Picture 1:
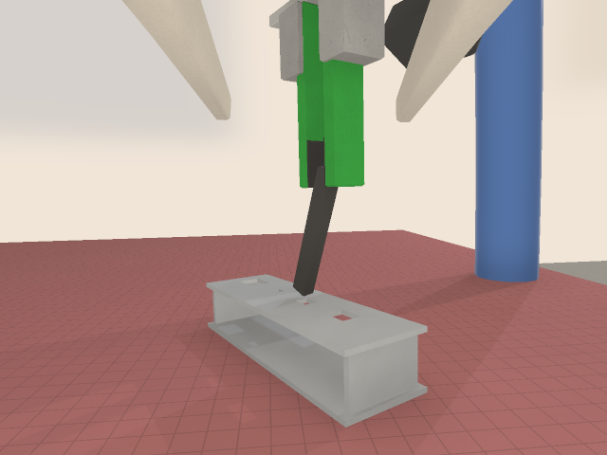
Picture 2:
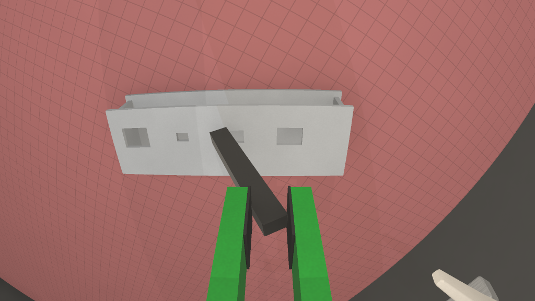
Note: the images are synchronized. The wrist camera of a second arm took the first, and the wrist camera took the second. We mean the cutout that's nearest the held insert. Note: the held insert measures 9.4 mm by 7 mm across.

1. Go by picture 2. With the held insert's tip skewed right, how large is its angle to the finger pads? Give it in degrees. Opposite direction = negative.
-25
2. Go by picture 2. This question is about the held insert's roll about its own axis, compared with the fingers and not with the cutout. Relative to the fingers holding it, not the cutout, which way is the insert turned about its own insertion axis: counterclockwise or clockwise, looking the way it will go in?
Counterclockwise
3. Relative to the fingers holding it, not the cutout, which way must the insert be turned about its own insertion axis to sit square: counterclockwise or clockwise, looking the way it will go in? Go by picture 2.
Clockwise
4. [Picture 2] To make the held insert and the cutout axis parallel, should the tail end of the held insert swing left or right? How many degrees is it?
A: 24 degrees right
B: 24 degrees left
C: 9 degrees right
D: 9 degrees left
B
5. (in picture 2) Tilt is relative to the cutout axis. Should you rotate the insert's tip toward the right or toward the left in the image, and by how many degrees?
Toward the right, 24°
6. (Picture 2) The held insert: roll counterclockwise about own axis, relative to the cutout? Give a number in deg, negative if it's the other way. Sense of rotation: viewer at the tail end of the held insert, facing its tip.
7
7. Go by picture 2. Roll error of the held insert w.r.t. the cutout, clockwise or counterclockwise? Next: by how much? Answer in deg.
counterclockwise, 7 degrees
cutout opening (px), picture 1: (306, 301)
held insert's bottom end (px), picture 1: (302, 290)
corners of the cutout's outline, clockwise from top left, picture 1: (294, 300), (306, 298), (317, 302), (305, 304)
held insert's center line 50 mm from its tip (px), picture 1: (321, 208)
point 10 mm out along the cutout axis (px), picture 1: (305, 282)
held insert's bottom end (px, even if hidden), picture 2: (218, 134)
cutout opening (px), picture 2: (234, 136)
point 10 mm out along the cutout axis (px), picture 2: (232, 145)
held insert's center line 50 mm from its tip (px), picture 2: (253, 190)
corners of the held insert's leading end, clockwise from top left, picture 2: (210, 132), (225, 127), (227, 137), (212, 142)
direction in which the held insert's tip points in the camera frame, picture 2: [-0.42, -0.49, 0.77]
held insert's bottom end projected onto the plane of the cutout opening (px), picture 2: (220, 131)
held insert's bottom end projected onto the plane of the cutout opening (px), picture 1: (302, 297)
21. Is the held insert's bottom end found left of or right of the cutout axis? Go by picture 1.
left
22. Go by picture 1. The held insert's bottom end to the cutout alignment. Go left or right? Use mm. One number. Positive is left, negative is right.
-1.7
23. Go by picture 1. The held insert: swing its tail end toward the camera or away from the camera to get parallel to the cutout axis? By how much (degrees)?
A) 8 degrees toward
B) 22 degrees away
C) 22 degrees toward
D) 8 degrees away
B
